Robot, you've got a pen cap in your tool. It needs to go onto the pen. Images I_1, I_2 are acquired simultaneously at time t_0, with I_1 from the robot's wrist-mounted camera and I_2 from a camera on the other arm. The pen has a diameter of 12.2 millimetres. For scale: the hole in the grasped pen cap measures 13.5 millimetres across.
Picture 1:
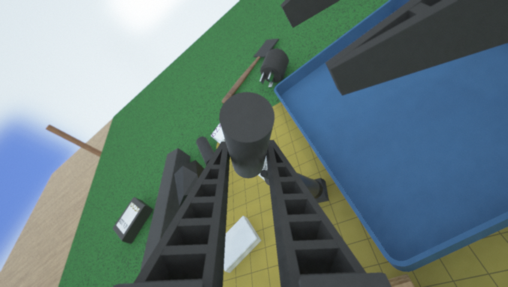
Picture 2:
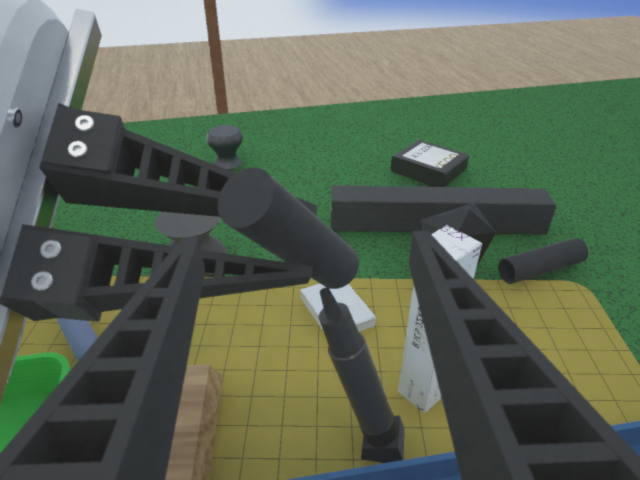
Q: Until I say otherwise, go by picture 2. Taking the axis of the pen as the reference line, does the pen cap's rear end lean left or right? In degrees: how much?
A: Left, 16°
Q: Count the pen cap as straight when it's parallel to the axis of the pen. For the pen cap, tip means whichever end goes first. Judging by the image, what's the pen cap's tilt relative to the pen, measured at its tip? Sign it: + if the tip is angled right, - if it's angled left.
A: 16°
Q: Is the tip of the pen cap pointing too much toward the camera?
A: No
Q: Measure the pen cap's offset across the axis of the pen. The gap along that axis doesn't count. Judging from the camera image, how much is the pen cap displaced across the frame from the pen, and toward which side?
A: 6.8 mm toward the right
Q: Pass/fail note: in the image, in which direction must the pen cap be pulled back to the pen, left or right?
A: Left
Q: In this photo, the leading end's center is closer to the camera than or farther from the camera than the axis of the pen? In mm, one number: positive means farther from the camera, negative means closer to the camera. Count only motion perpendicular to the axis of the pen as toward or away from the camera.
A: 2.0
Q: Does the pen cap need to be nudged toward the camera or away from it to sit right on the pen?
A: Toward it
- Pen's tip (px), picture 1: [263, 173]
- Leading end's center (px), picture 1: [248, 163]
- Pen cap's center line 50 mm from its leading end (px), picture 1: [247, 123]
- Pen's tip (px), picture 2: [324, 290]
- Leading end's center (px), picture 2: [337, 266]
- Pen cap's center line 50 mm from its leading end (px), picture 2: [257, 206]
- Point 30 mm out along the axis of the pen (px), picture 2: [294, 216]
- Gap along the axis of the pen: 6.0 mm
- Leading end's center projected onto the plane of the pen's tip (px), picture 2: [342, 280]
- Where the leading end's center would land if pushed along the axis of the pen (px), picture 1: [254, 165]
